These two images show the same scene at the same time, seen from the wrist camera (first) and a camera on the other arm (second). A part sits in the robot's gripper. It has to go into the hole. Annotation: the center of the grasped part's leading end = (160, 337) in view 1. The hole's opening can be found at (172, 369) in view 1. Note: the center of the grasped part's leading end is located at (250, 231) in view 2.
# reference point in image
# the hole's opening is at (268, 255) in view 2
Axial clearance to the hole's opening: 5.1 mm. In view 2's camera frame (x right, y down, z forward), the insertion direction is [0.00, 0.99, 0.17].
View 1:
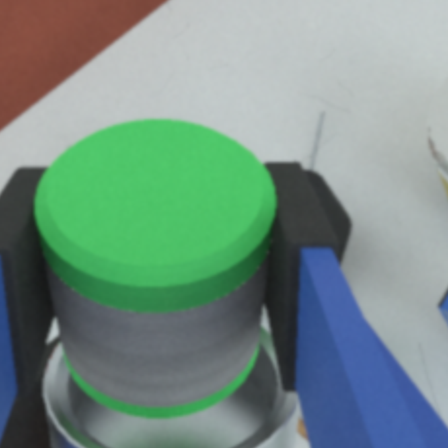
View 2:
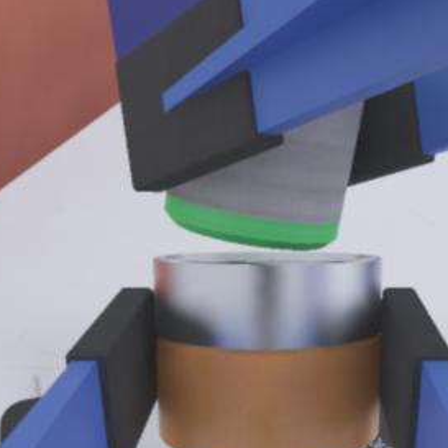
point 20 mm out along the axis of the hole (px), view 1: (170, 283)
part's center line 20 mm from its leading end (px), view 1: (158, 266)
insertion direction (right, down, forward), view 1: [0.02, 0.84, 0.54]
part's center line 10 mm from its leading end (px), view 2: (257, 183)
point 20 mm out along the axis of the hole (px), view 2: (267, 157)
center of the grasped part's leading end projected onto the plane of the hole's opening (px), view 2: (250, 255)
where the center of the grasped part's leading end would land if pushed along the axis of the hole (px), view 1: (161, 358)

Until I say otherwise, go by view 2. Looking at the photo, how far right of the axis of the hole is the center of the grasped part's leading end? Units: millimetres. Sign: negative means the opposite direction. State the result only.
-3.7

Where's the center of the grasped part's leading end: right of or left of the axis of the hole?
left

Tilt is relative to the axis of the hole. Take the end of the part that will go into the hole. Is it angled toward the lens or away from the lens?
Away from the lens

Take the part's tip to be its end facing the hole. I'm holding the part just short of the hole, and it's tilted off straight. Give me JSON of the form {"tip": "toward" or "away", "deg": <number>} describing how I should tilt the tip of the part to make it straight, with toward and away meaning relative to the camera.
{"tip": "toward", "deg": 9}

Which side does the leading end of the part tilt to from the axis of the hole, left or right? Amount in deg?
9 degrees left

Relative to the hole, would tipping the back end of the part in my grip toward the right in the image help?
No
